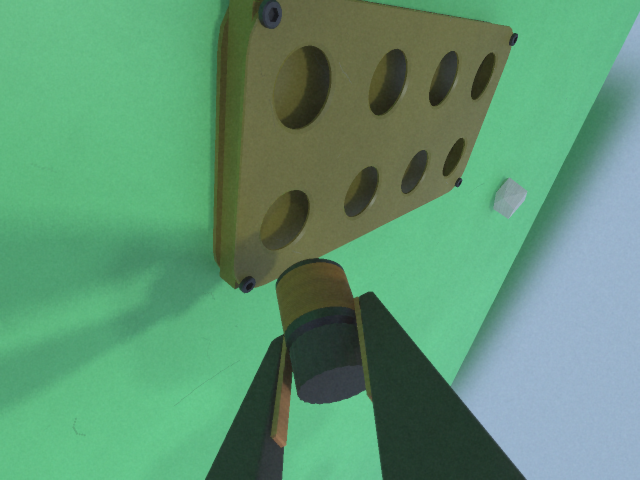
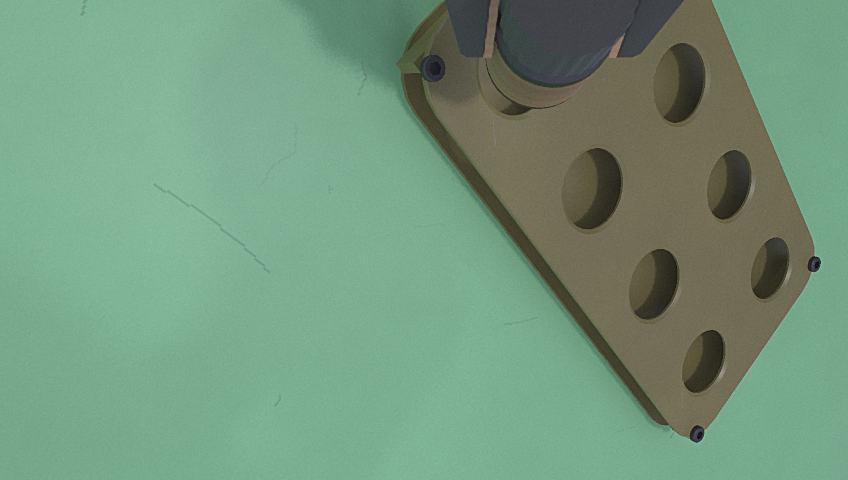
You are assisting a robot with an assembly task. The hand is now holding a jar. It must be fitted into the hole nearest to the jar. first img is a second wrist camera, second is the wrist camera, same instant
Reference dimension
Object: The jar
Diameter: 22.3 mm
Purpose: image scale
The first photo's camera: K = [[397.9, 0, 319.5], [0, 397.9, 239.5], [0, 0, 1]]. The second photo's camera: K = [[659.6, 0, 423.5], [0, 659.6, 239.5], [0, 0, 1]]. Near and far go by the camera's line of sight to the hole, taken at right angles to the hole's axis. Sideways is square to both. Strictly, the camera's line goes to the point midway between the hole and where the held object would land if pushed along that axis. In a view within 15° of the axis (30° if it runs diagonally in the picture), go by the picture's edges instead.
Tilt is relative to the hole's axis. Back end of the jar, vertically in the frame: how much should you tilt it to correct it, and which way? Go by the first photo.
30°, up
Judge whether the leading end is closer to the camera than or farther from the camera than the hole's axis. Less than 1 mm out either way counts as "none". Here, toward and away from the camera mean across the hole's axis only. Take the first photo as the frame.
closer
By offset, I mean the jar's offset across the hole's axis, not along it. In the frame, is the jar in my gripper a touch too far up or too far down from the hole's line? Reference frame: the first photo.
down
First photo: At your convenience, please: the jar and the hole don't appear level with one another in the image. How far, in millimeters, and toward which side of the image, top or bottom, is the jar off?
Toward the bottom, 11.2 mm
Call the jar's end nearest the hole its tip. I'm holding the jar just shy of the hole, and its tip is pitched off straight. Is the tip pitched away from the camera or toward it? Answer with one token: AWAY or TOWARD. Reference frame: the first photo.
AWAY
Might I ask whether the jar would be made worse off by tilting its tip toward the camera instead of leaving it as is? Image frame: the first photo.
No
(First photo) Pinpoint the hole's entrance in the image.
(288, 222)
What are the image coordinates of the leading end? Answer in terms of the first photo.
(309, 277)
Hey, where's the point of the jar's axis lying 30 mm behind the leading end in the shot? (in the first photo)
(332, 364)
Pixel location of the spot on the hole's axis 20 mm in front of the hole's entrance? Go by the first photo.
(330, 249)
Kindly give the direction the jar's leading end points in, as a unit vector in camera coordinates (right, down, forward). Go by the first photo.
[-0.22, -0.71, 0.67]
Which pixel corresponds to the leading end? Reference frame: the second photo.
(536, 60)
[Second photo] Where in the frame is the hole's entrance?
(518, 68)
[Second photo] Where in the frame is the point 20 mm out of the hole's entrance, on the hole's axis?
(574, 66)
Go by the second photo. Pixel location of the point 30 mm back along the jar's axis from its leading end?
(565, 6)
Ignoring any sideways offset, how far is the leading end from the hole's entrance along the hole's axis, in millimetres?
20.0 mm
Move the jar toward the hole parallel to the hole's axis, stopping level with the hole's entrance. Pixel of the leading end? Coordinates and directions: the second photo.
(481, 62)
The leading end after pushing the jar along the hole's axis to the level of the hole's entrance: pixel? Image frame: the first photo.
(267, 247)
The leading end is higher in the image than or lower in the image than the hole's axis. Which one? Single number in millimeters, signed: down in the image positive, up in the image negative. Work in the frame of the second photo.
-1.7
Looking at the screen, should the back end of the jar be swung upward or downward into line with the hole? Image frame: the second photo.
downward
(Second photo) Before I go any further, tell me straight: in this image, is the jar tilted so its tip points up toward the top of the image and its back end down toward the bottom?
No
